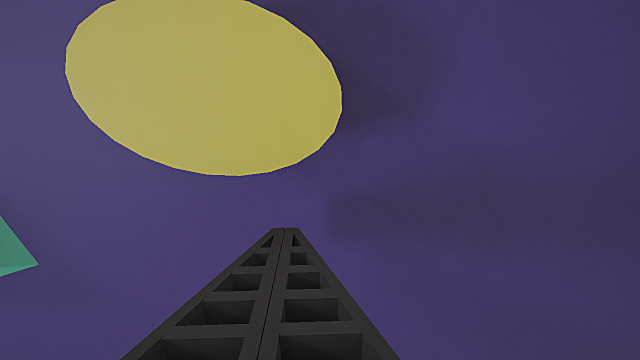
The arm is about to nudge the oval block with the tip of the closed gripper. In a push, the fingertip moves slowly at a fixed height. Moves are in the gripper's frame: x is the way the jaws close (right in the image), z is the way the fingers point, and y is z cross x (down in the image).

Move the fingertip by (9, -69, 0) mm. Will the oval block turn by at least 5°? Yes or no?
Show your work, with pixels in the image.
The push goes from (286, 249) to (307, 35).
In the image, it goes mostly up.
The center of mass is at (227, 85).
The push's line passes right of the center of mass.
Pushing up, right of the center of mass, turns it counterclockwise.
Answer: Yes

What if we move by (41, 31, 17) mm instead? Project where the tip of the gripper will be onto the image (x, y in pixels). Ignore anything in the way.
(385, 284)
